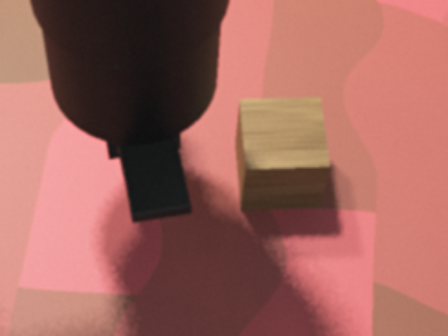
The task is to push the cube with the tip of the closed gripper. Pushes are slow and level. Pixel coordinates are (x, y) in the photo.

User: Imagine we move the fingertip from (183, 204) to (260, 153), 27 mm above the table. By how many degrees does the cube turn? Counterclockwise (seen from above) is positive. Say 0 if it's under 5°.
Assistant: 8
